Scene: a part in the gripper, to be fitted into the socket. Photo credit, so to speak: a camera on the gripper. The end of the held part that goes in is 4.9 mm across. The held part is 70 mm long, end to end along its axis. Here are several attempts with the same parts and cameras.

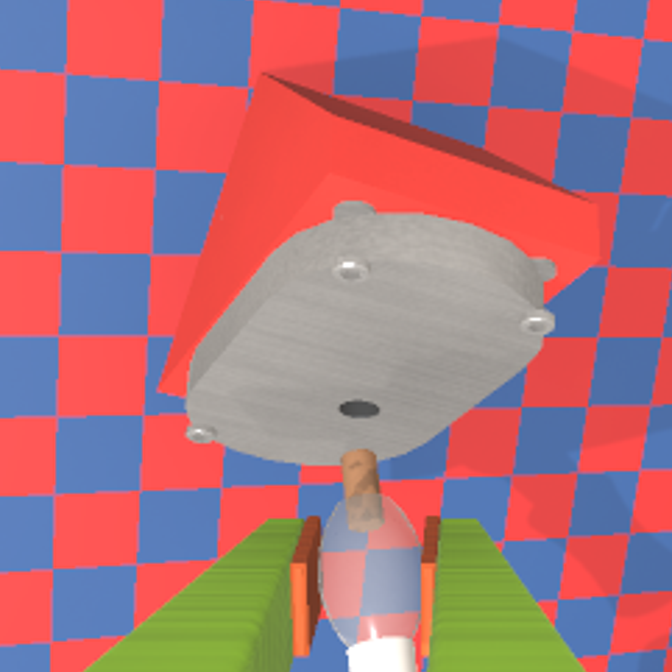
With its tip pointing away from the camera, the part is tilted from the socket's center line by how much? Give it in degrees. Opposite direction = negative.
1
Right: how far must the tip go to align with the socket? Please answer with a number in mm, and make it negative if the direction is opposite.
-0.2
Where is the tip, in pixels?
x=358, y=456

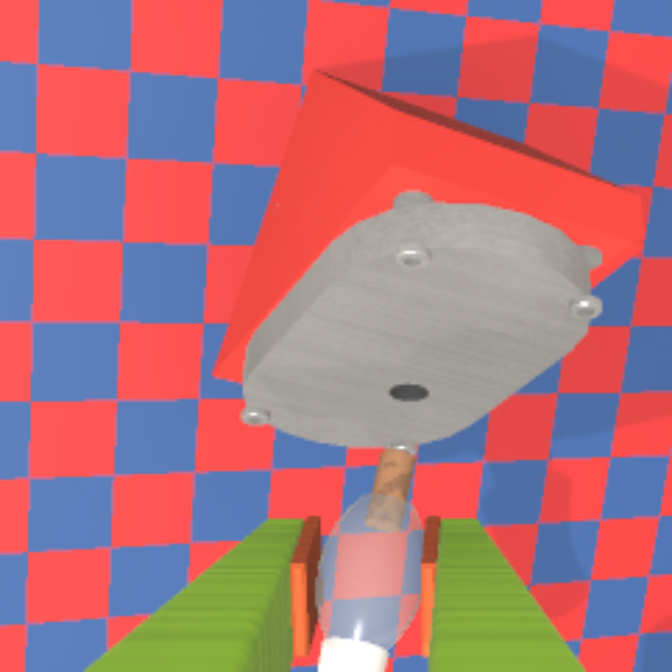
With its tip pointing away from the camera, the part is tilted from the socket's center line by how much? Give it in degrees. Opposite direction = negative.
-2
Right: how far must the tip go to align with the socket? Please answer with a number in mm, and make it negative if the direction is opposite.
1.2
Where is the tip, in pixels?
x=398, y=456

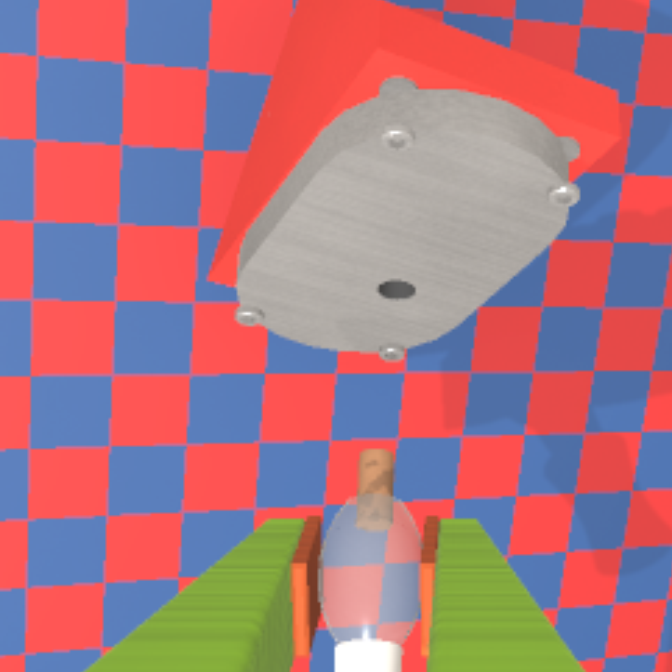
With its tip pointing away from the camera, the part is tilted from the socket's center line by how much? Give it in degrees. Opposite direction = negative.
0
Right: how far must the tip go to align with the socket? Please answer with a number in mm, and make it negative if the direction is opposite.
1.9
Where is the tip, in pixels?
x=377, y=455

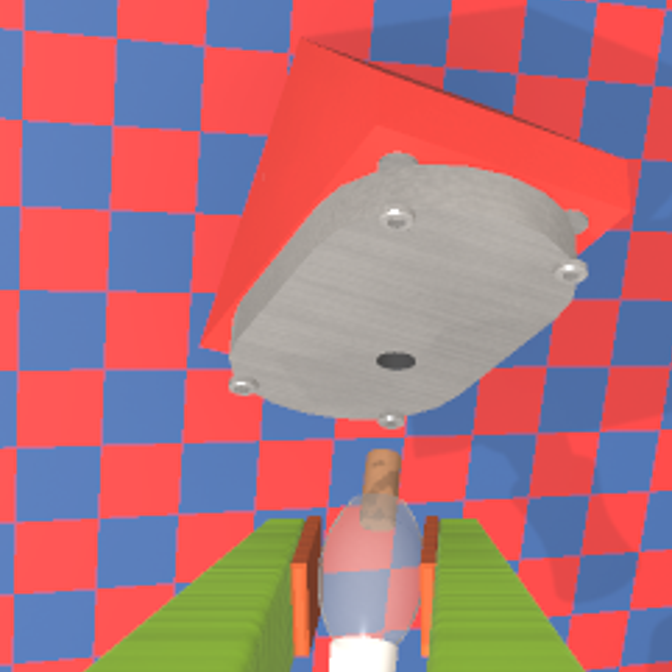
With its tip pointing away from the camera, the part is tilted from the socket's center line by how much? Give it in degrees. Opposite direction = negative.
1
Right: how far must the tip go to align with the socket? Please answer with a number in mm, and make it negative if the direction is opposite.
1.2
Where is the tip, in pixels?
x=384, y=456

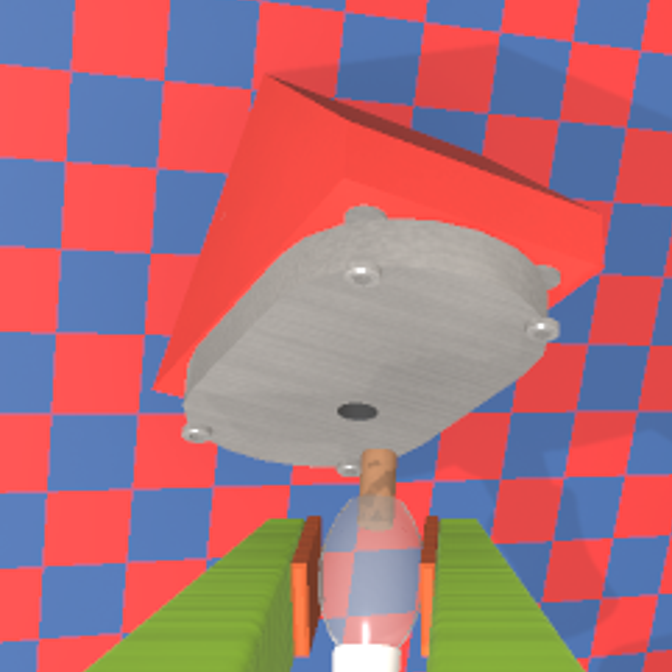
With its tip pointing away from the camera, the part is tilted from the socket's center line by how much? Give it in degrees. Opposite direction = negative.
-3
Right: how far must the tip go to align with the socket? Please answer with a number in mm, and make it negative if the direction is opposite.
-3.3
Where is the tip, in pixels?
x=379, y=454

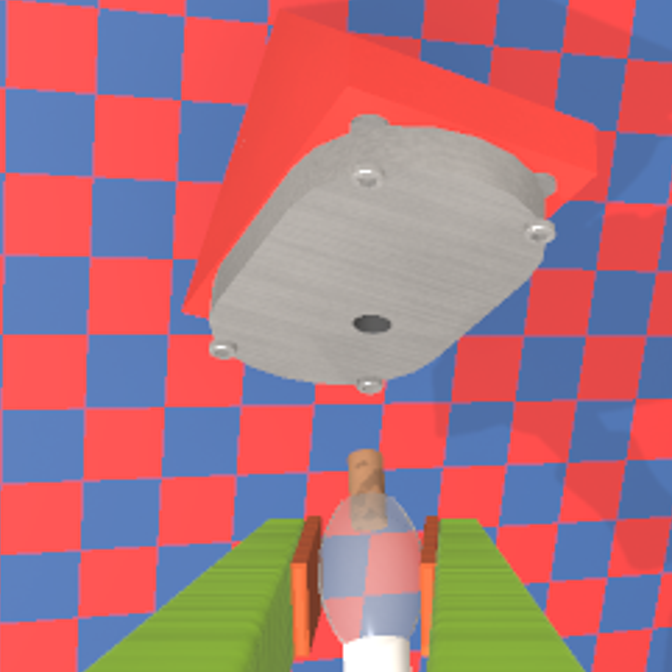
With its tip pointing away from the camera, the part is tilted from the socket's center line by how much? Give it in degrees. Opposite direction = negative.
3
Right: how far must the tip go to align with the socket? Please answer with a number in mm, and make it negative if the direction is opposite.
0.1
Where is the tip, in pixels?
x=365, y=456

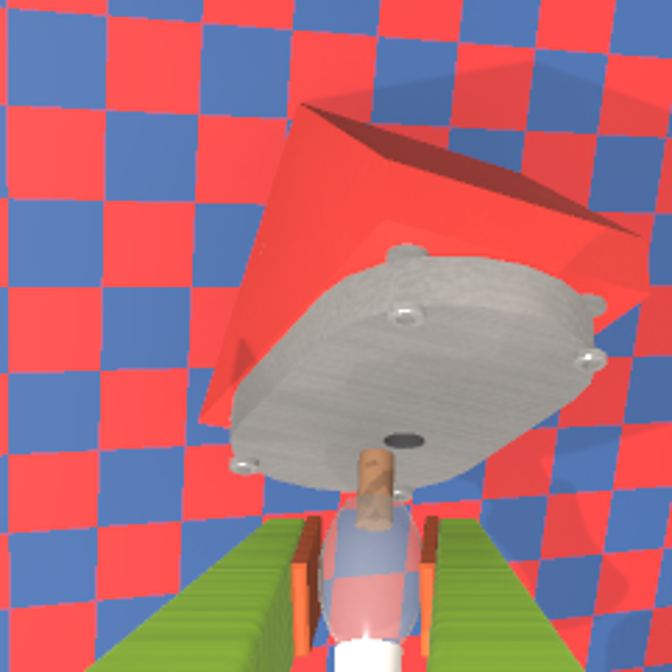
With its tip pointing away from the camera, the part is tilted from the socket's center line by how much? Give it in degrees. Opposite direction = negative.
1
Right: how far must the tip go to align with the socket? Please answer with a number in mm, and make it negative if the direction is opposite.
3.7
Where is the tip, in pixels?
x=377, y=455

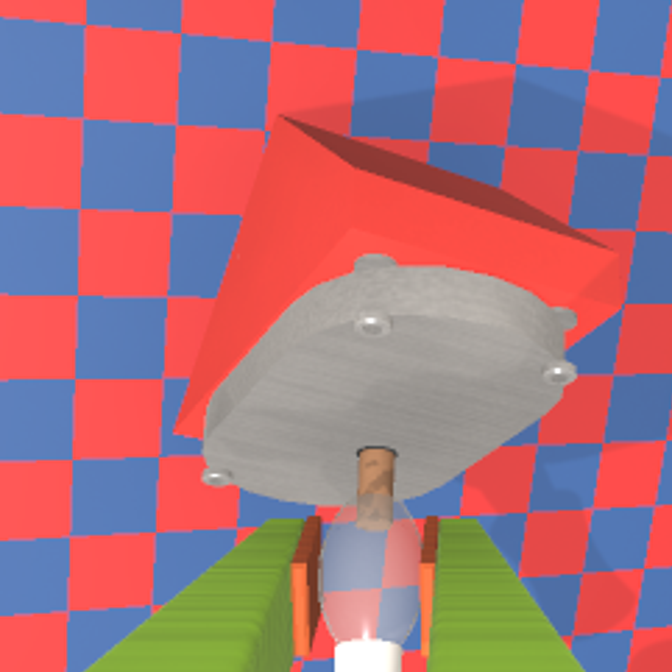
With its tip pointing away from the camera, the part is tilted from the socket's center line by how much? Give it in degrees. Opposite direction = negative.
0
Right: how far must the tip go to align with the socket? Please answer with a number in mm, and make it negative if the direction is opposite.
0.0
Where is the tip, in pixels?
x=377, y=455
